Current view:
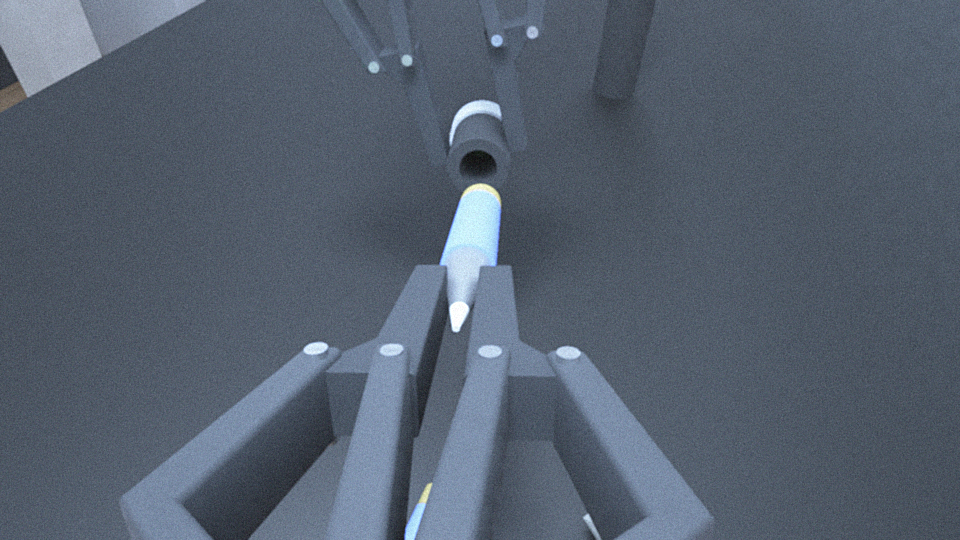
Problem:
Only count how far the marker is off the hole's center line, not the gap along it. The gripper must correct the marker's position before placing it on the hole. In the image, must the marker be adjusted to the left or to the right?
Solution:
To the left
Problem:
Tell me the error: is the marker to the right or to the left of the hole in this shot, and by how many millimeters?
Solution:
To the right, 3 millimeters
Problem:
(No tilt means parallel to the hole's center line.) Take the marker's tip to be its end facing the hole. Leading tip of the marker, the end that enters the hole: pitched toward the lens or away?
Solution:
Away
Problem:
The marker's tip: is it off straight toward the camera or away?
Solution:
Away, by 11°.
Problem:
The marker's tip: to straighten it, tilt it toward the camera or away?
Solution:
Toward, by 11°.
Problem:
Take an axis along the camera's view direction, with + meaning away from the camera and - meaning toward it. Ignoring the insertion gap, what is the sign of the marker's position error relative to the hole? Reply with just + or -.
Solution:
+
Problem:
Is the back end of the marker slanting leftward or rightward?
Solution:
It slants leftward.
